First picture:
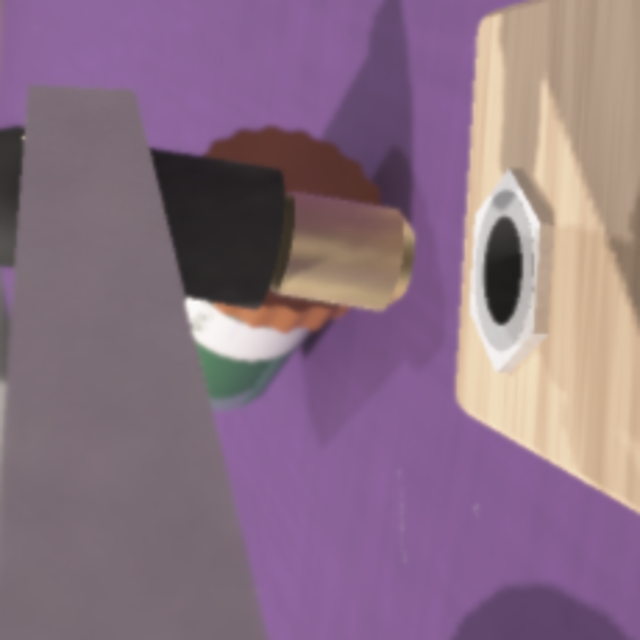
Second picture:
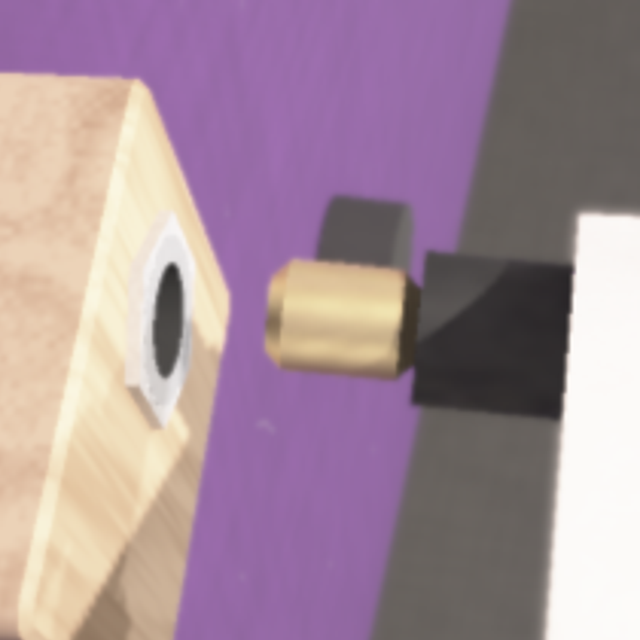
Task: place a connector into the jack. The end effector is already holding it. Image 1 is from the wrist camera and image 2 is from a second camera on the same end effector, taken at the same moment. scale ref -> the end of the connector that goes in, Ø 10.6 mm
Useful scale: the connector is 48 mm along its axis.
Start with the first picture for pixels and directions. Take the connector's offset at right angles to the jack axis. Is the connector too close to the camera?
No.

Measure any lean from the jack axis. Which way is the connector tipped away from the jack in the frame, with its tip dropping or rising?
dropping

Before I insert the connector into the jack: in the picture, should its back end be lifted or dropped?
Dropped
